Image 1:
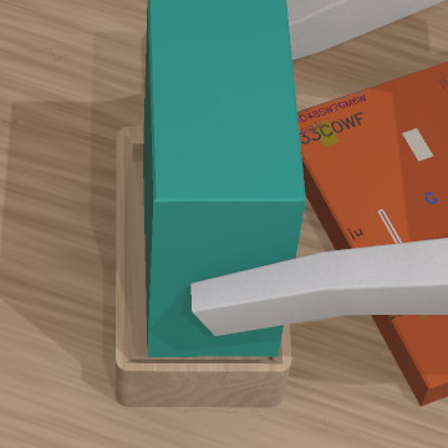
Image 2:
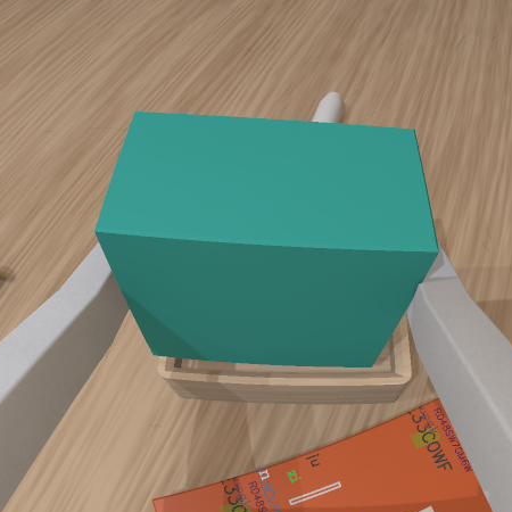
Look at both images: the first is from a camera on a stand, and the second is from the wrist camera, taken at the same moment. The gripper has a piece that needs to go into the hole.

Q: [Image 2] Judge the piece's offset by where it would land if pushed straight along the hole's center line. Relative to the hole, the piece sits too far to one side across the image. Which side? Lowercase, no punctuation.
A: left
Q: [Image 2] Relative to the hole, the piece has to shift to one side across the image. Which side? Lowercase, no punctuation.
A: right
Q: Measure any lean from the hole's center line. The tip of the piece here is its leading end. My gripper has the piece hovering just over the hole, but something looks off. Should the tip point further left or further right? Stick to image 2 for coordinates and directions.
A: Further right.
